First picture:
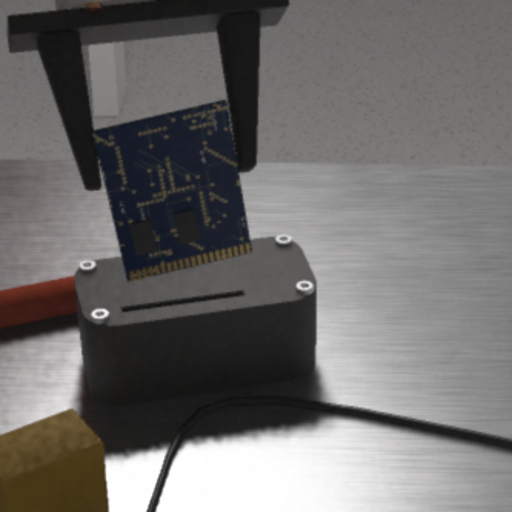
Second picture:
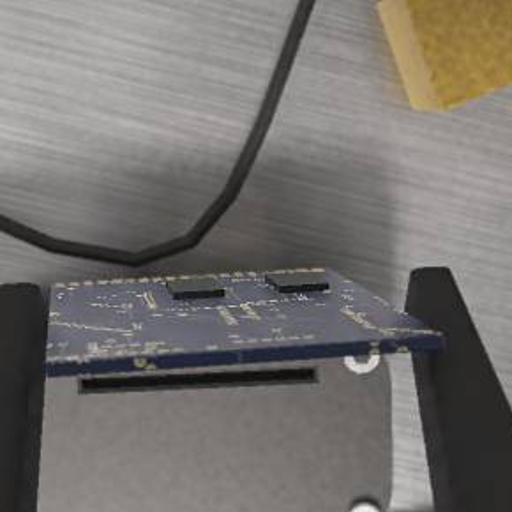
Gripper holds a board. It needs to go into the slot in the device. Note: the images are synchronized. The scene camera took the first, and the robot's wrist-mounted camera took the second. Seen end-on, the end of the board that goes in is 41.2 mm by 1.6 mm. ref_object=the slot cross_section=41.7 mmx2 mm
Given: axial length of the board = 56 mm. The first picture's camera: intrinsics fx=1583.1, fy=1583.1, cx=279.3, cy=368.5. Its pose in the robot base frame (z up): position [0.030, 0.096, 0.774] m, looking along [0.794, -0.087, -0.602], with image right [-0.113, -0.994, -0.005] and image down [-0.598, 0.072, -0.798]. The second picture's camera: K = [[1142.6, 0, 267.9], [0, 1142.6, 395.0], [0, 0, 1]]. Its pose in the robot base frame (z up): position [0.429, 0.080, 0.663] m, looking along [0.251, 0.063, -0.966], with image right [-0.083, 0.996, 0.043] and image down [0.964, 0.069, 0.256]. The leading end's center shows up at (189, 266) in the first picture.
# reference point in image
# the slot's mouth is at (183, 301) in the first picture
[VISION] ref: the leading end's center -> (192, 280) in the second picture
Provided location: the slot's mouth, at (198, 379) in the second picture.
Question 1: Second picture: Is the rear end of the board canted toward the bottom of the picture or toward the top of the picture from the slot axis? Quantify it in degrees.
Up, 1°
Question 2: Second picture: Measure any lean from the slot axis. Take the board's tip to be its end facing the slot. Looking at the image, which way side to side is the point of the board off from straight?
Left
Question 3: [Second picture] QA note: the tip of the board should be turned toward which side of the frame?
Right
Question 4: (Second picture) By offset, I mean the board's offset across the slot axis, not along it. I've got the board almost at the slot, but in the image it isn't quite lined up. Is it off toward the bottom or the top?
top
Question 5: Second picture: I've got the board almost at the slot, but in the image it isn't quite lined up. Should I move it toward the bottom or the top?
bottom
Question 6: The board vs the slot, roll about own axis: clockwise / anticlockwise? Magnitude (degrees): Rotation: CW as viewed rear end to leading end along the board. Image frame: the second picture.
0°
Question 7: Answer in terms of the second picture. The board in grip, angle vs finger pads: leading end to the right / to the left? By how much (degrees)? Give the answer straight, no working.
Left, 7°
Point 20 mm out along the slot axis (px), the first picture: (180, 252)
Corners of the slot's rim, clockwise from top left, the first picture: (122, 307), (241, 291), (243, 294), (123, 311)
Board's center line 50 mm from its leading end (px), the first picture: (162, 132)
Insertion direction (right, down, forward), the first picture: [0.01, 0.80, 0.60]
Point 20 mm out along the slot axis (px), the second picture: (196, 409)
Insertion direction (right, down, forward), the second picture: [-0.04, -0.26, 0.97]
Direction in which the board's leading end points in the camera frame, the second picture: [-0.17, -0.23, 0.96]
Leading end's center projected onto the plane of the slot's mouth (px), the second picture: (196, 254)
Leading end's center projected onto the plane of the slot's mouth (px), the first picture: (193, 338)
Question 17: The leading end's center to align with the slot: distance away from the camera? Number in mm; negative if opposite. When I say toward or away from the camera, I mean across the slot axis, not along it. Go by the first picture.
22.1
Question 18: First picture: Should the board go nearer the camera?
No
